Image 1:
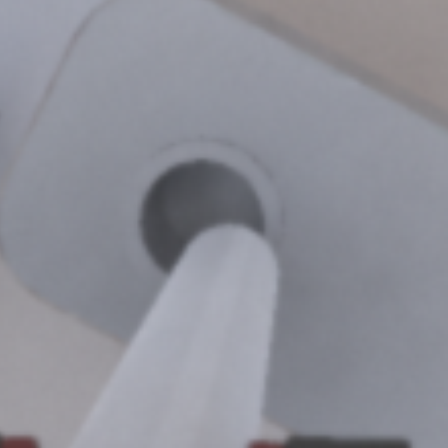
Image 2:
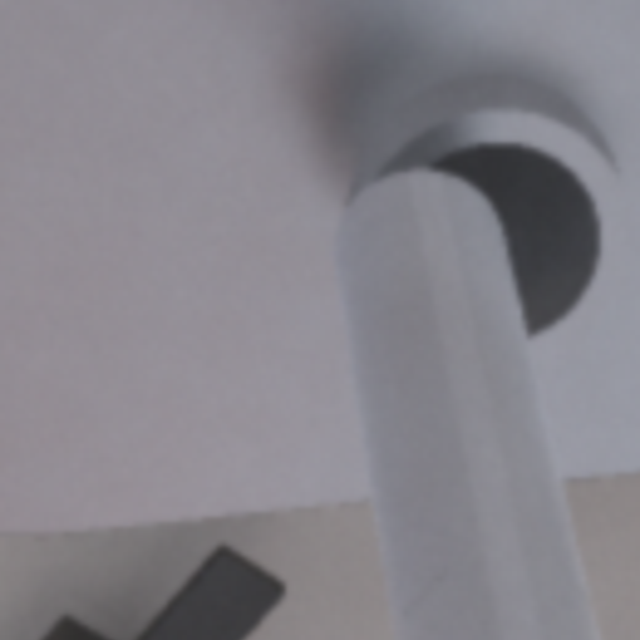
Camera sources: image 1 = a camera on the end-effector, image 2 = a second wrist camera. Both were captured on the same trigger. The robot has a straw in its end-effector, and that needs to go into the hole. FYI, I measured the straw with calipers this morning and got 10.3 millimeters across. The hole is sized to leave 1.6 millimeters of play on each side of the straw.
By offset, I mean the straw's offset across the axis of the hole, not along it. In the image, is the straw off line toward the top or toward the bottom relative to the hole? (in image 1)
Toward the bottom
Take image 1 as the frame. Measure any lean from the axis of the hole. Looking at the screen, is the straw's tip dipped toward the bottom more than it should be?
Yes
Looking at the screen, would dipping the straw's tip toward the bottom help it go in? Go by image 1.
No
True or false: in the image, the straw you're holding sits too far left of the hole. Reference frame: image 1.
False
